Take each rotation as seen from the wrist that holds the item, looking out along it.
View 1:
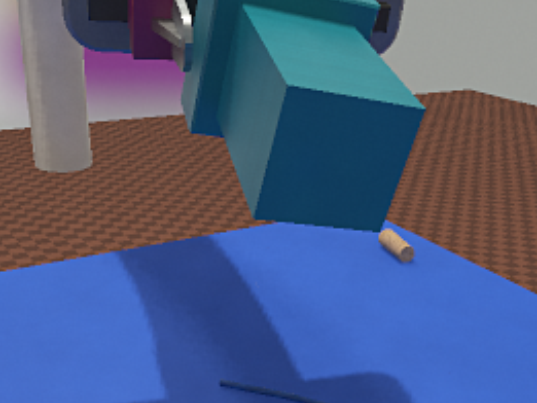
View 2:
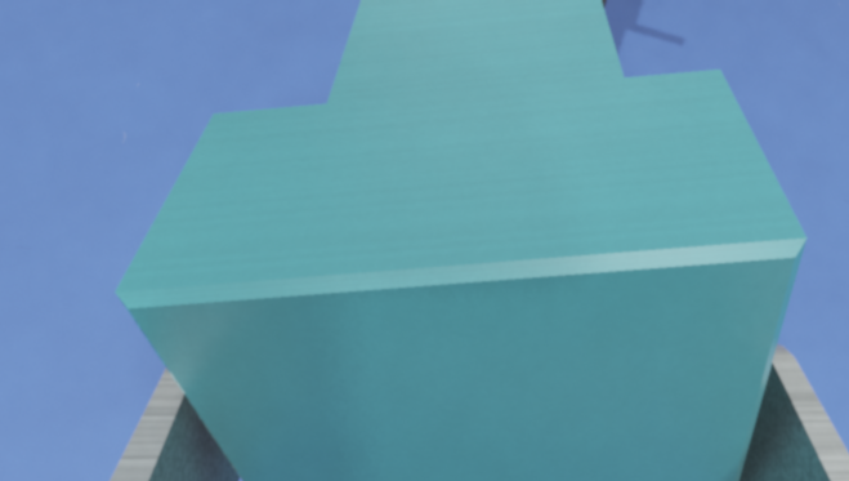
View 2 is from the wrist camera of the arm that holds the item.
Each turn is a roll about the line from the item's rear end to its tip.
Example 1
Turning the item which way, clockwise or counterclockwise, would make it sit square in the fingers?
clockwise
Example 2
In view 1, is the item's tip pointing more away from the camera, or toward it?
toward
